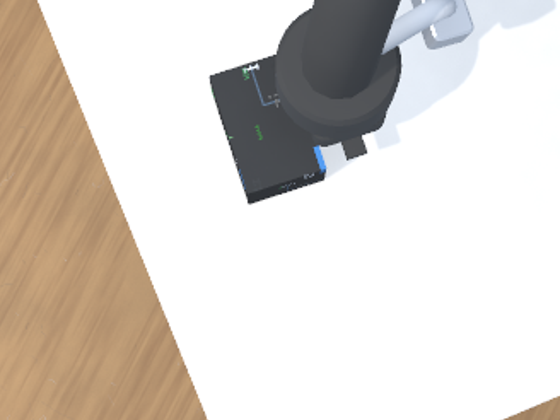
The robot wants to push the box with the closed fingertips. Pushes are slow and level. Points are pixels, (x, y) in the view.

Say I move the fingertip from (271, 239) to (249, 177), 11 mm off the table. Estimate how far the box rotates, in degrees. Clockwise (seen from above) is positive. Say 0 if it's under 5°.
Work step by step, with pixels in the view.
In the view, it goes mostly up.
The center of mass is at (267, 129).
The push's line passes left of the center of mass.
Pushing up, left of the center of mass, turns it clockwise.
Answer: 8
